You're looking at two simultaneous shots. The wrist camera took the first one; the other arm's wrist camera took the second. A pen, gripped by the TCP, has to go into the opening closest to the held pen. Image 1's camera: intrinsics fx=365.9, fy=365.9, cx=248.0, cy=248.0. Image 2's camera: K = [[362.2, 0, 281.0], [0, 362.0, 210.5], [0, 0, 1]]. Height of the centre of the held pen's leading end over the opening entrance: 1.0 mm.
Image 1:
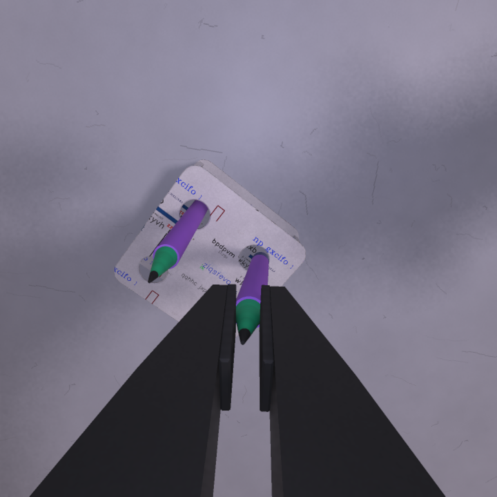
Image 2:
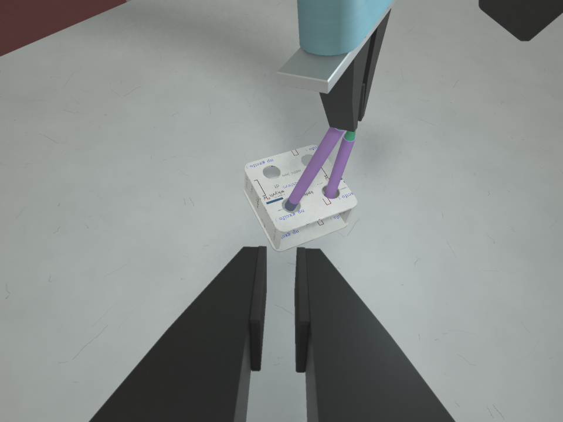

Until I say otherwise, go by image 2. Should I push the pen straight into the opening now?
No. Swing the pen's back end 12 degrees left, pivoting on its leading end. Move the pen 3.5 mm farther from the camera. Then push it straight in.
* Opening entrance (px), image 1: (254, 259)
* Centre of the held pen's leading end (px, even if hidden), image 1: (260, 260)
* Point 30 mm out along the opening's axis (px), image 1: (254, 280)
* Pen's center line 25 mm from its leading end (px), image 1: (258, 267)
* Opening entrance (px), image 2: (291, 204)
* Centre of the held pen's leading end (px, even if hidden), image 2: (289, 207)
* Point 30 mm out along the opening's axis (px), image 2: (295, 183)
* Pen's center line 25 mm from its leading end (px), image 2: (299, 191)
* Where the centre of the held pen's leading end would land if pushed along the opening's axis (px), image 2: (289, 207)
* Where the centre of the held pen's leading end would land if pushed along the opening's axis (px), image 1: (260, 259)
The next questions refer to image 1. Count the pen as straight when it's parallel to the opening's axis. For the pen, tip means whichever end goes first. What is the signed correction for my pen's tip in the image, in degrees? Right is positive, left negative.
-3°
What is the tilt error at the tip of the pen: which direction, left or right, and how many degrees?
Right, 3°
